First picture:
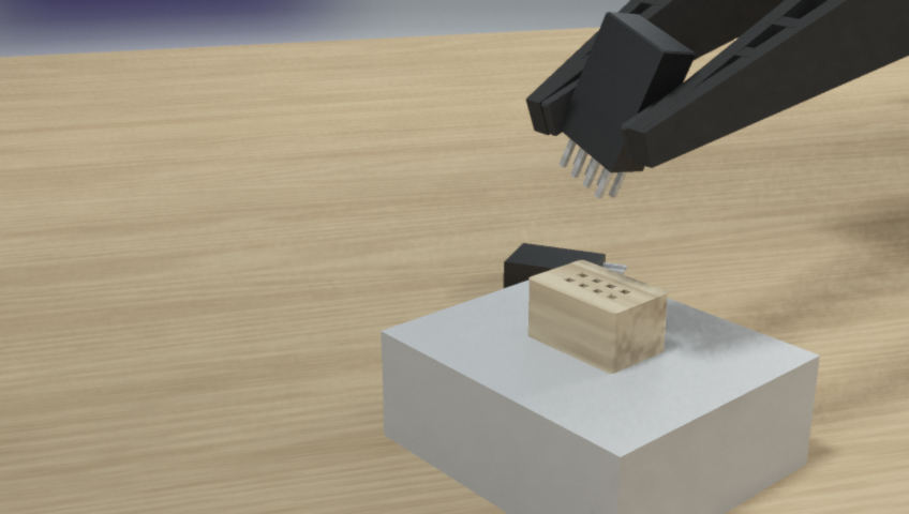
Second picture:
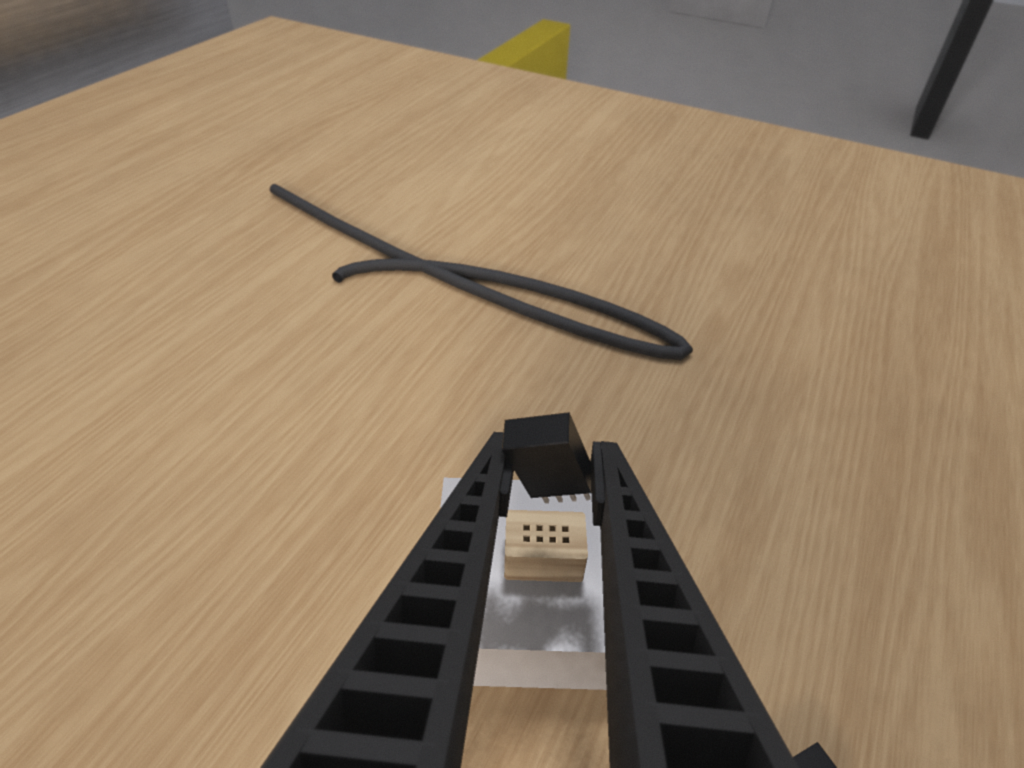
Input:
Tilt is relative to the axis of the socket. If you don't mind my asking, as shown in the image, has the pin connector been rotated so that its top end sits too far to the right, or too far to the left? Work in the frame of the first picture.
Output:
Its top end sits 19.3° too far to the right.
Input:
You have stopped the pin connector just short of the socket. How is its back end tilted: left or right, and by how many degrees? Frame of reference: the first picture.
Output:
Right, 19.3°
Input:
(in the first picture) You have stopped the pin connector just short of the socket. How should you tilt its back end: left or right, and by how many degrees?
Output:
Left, 19.3°
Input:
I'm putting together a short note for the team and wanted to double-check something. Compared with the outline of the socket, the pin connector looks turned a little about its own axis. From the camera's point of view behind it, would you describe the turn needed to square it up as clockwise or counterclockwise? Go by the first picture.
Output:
Counterclockwise
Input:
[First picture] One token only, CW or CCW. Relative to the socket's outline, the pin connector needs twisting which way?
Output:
CCW
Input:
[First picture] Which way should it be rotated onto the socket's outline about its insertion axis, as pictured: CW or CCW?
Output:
CCW
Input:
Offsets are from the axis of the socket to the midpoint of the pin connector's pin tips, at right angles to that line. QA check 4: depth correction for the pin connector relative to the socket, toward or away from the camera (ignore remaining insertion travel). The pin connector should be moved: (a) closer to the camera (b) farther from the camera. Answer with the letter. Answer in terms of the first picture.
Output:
a
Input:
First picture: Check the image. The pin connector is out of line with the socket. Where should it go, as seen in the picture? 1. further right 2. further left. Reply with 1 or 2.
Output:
1
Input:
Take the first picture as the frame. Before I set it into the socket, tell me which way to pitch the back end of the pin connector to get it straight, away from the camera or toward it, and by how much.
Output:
Away from the camera by 7.2°
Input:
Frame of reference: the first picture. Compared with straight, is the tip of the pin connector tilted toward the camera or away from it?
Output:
The tip is tilted 7.2° away from the camera.
